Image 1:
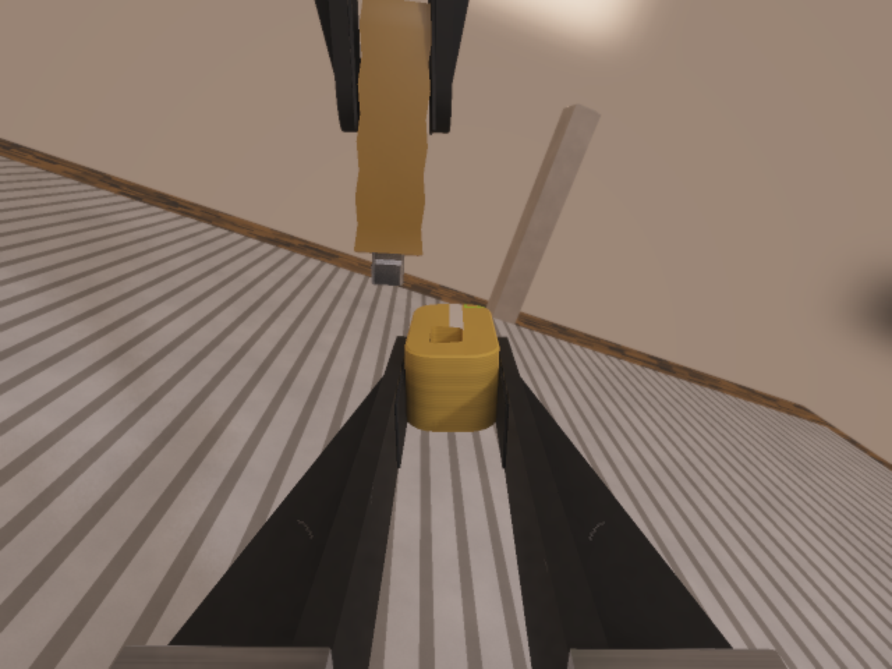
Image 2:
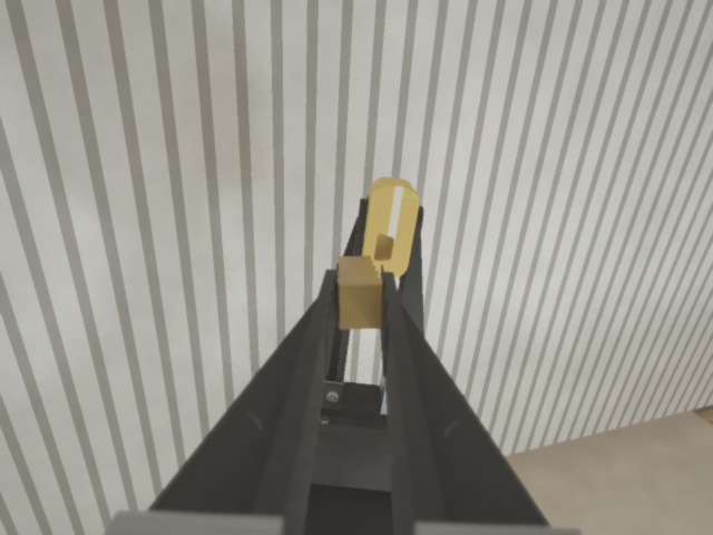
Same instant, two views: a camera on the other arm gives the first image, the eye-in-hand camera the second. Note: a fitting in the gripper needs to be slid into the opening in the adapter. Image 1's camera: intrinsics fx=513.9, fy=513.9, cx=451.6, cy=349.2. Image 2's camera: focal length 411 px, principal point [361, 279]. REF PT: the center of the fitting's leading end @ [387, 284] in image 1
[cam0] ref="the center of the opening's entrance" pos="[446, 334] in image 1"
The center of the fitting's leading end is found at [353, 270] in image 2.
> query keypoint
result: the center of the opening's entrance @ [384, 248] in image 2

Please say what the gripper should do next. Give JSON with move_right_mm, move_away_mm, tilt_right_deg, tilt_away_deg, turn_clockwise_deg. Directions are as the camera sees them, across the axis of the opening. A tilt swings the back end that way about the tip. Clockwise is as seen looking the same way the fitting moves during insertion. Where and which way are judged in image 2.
{"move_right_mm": 11.9, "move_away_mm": -4.6, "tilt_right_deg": -4, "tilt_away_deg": 10, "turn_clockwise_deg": 7}
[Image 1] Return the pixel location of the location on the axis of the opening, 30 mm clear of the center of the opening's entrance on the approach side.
[446, 183]
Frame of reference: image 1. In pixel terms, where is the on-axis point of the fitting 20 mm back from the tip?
[391, 174]
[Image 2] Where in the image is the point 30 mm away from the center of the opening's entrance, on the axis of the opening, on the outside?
[387, 278]
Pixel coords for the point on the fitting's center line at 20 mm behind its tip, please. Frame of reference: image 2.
[355, 283]
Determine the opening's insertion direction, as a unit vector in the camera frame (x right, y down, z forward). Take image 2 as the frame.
[0.01, -0.40, 0.92]
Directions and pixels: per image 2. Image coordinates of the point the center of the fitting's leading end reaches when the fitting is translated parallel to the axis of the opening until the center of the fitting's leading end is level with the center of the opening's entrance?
[354, 259]
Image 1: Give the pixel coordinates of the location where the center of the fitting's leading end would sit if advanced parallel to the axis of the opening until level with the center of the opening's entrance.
[389, 344]
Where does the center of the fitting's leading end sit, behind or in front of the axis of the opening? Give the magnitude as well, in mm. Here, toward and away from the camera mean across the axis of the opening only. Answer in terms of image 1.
In front, 5.5 mm
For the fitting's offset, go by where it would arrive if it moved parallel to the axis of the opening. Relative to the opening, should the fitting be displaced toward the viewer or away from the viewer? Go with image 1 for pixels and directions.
Away from the viewer
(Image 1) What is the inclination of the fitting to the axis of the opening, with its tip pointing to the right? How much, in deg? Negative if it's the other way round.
-4
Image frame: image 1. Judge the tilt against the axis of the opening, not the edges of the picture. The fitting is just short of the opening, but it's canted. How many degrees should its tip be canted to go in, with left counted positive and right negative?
-4°
